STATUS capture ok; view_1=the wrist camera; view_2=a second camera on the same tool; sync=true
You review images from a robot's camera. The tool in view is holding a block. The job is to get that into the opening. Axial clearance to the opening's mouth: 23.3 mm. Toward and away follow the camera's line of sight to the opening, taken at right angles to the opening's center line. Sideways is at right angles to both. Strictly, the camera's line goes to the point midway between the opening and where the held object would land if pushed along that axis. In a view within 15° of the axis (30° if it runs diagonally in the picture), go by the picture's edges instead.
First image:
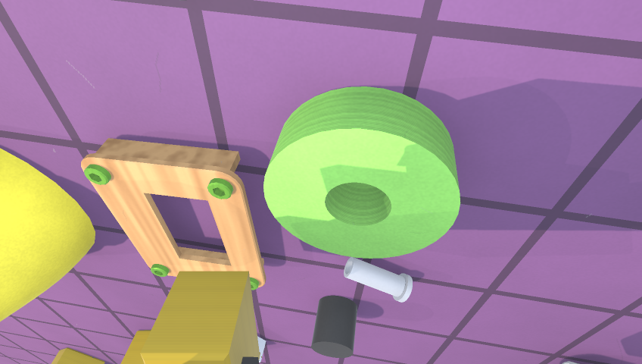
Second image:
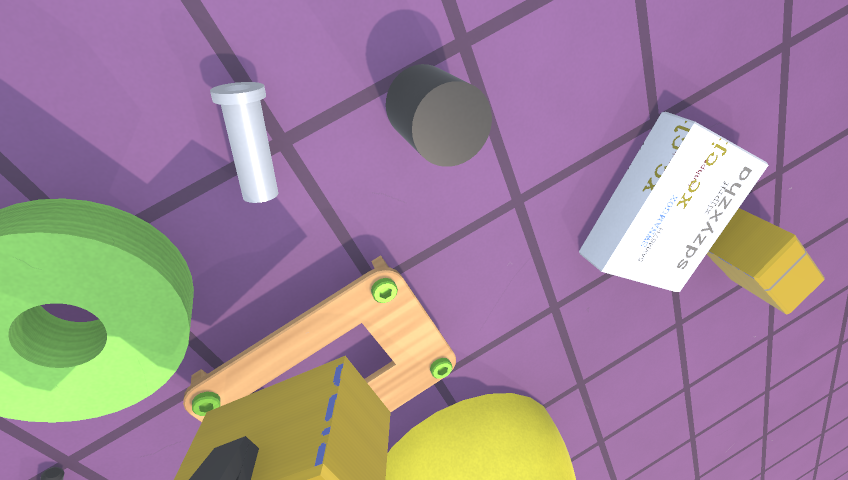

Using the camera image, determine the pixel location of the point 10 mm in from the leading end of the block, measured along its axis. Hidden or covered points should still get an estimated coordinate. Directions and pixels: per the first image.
[214, 346]
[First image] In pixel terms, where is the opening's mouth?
[191, 233]
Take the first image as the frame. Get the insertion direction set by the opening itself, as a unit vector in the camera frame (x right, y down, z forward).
[0.16, -0.72, 0.68]
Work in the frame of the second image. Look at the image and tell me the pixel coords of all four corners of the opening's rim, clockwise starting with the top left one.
[243, 398], [361, 322], [396, 364], [288, 434]
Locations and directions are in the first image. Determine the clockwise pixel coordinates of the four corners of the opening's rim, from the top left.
[143, 192], [207, 200], [231, 265], [179, 258]
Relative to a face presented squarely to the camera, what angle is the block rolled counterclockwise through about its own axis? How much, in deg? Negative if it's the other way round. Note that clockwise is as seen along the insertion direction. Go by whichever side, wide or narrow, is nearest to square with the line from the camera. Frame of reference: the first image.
18
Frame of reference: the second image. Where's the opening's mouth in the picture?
[323, 380]
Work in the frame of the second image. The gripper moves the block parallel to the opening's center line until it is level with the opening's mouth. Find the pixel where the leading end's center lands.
[288, 336]
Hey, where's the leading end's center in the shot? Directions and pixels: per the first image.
[223, 314]
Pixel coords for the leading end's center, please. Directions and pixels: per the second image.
[299, 408]
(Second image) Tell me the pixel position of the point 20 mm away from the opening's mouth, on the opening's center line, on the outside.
[337, 441]
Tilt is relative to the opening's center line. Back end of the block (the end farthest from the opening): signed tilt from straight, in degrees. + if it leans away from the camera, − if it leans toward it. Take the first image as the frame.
-19°
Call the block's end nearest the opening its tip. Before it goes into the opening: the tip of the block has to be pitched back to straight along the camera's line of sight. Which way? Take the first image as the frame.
Toward the lens
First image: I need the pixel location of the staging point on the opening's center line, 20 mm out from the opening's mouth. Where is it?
[163, 290]
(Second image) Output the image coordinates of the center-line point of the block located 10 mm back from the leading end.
[287, 450]
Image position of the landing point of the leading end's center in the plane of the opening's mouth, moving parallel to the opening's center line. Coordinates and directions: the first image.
[248, 243]
